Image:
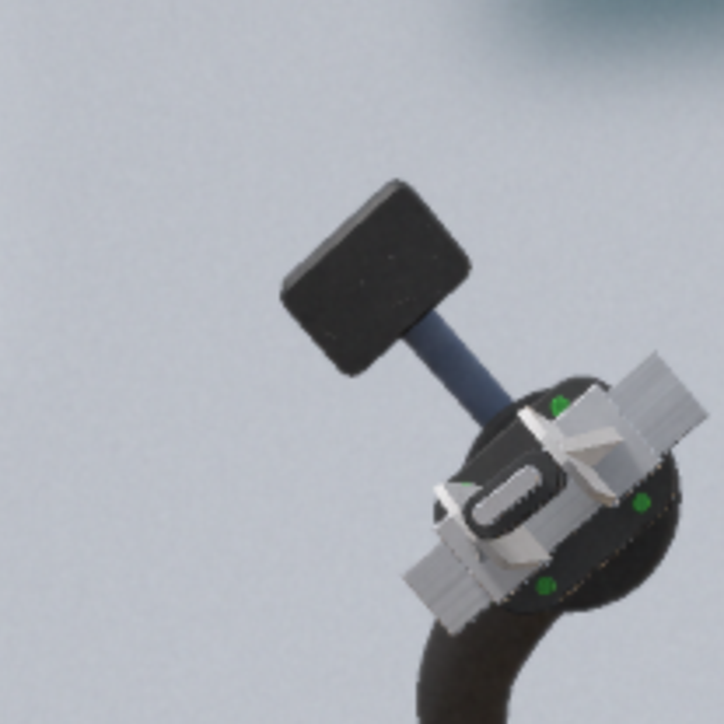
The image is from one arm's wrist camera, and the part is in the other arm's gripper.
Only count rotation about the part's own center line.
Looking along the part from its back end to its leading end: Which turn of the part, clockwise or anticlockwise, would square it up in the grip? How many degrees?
Clockwise, 2.4 deg
